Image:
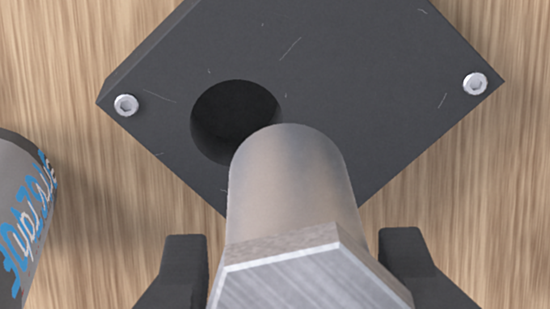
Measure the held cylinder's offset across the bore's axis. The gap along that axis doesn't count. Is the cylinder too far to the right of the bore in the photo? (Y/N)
Y
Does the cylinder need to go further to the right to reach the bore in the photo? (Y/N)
N
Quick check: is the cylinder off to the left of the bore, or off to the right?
It's off to the right.
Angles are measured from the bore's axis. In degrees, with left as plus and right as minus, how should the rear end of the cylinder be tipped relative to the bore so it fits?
-2°
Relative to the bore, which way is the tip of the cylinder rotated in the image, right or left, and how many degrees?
Right, 2 degrees
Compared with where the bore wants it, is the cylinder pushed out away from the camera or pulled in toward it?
Pulled in
